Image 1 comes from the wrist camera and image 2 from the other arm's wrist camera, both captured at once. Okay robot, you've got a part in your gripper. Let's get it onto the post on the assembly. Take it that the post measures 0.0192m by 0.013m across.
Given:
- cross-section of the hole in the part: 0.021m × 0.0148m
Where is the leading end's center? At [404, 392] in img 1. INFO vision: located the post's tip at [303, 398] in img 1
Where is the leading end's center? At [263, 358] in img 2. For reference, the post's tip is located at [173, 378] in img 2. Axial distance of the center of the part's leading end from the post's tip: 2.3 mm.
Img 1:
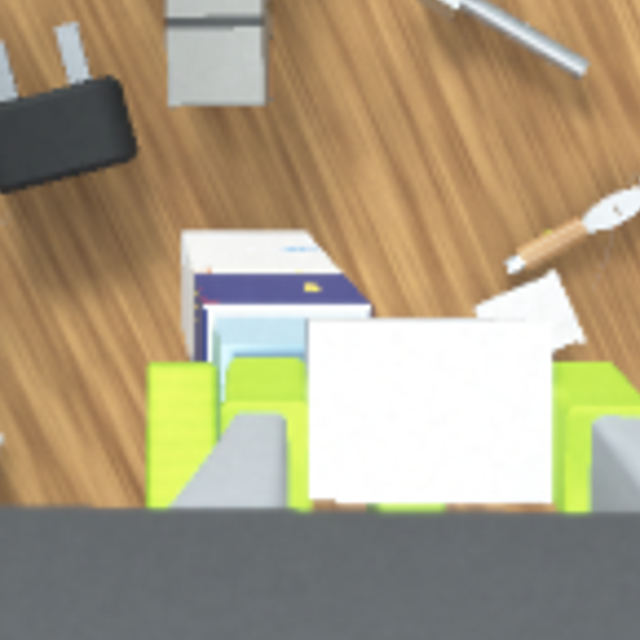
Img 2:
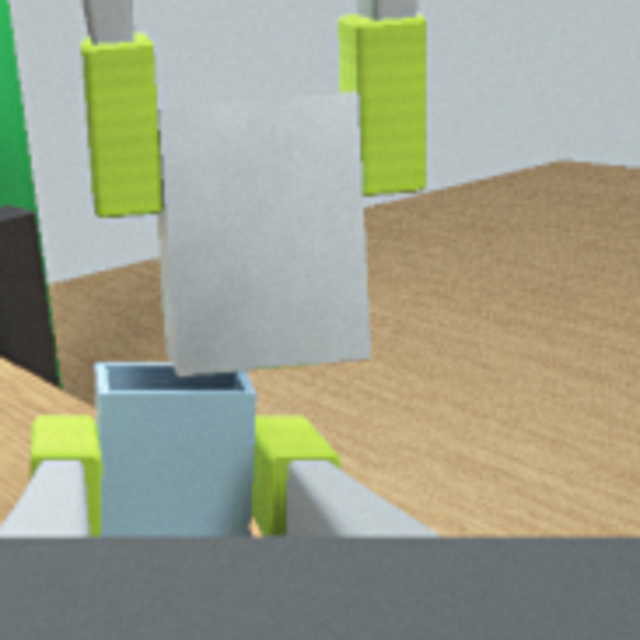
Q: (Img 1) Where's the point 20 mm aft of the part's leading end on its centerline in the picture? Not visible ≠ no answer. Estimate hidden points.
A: [419, 403]

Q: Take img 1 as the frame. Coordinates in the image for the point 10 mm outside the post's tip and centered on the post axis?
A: [312, 417]

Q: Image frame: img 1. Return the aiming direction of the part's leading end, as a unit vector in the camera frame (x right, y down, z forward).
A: [0.00, 0.02, 1.00]

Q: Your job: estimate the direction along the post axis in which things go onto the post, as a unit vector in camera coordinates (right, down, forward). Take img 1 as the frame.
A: [-0.09, -0.12, 0.99]

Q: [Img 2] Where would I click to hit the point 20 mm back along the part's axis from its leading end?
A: [253, 200]

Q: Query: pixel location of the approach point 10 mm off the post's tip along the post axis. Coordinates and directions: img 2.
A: [175, 301]

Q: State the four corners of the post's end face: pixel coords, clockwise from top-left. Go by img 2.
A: [96, 363], [242, 363], [256, 394], [99, 394]

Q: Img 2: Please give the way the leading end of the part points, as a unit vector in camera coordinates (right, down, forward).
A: [0.08, 0.99, 0.14]

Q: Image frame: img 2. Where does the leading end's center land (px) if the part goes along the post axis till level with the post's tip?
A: [263, 375]

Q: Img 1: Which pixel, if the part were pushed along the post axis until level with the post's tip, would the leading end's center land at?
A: [401, 388]

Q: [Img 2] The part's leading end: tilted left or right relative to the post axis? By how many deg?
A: 5.8 degrees right

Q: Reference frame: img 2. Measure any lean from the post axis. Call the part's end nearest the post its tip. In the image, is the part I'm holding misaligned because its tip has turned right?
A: Yes

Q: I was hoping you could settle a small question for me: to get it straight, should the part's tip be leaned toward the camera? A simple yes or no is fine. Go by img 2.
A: No

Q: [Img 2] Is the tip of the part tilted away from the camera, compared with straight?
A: No

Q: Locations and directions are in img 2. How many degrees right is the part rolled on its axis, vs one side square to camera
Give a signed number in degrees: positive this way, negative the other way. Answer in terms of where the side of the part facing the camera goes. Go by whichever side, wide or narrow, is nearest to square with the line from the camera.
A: +7.9

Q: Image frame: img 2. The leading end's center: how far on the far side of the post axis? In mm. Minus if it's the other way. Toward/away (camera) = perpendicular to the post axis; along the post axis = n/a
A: +2.7

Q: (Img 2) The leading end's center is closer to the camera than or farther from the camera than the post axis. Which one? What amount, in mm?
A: 2.7 mm farther
